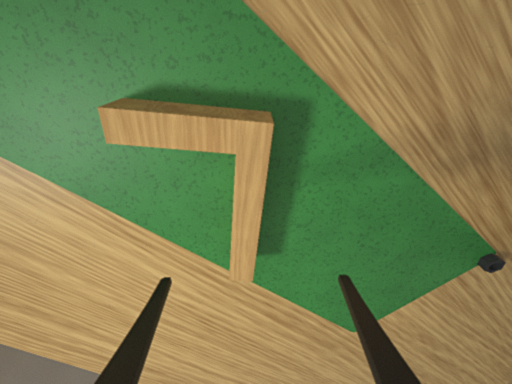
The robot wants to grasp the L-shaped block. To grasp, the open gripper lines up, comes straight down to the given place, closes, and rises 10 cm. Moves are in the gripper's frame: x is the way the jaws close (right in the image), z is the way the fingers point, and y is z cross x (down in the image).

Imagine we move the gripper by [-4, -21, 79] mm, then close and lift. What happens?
It's held firmly, and lifts cleanly.
